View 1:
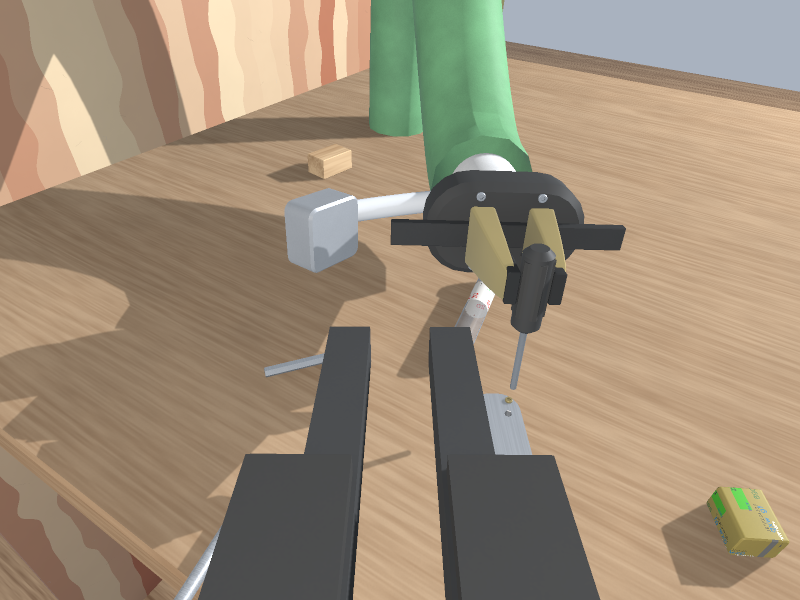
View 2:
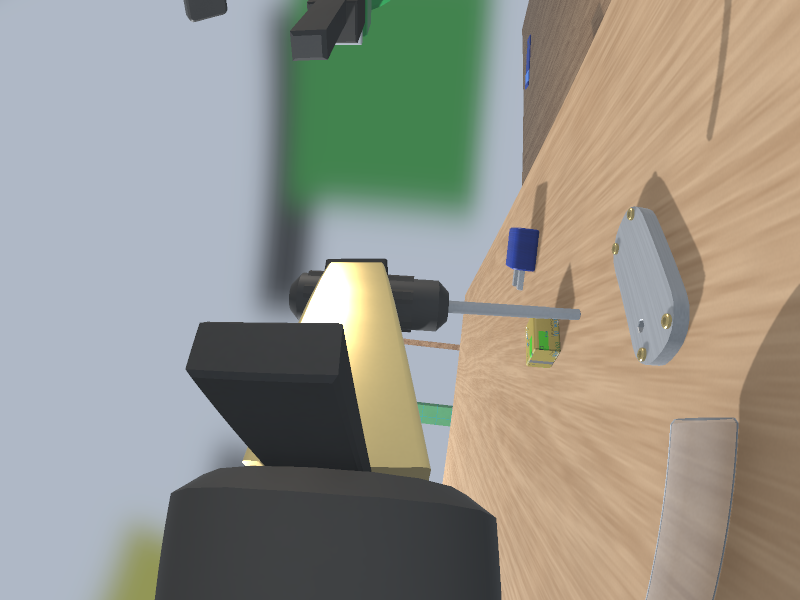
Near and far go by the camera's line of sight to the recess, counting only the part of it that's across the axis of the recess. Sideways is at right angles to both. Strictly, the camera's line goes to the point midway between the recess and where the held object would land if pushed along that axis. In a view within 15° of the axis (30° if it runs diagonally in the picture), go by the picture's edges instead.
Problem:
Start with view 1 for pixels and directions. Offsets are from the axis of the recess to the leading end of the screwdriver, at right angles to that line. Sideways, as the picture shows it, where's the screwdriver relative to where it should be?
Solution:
Too far left
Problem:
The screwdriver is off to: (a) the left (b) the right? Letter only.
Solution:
a
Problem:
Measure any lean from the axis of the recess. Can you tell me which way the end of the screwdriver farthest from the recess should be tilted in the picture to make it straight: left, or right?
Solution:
Right
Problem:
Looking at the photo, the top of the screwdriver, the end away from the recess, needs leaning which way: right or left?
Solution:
right
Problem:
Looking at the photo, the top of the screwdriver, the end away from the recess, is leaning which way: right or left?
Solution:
left
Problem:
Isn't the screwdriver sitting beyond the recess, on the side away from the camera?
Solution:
No
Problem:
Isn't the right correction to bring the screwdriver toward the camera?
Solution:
No
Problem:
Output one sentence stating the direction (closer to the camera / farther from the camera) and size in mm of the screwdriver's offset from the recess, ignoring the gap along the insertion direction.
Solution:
The screwdriver is 1.1 mm closer to the camera.
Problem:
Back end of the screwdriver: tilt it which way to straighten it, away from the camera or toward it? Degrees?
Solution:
Toward the camera, 4°
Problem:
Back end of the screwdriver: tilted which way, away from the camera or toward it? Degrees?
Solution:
Away from the camera, 4°
